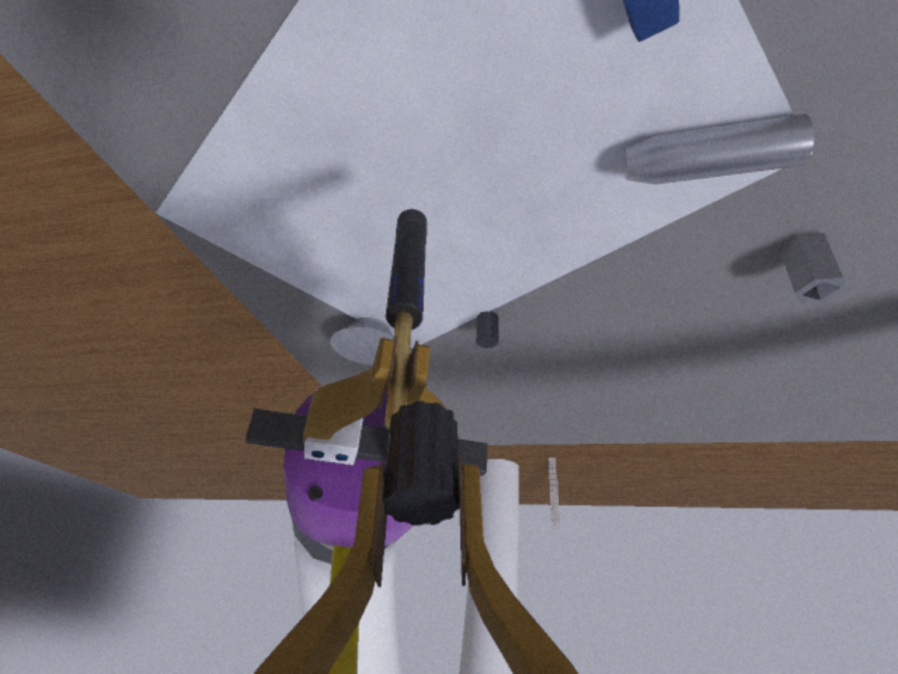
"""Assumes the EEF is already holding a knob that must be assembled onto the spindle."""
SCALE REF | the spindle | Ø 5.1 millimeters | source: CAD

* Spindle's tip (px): (395, 424)
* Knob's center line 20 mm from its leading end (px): (421, 496)
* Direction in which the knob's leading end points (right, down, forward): [-0.01, -0.67, 0.74]
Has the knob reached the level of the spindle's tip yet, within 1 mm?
Yes
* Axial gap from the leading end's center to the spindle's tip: 0.1 mm
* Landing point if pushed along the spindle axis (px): (423, 422)
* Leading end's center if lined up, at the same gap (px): (395, 424)
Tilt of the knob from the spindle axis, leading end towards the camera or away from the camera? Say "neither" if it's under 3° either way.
neither
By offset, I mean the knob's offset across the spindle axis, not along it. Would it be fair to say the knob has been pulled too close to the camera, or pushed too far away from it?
pulled
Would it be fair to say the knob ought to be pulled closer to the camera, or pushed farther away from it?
pushed
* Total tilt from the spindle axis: 0°
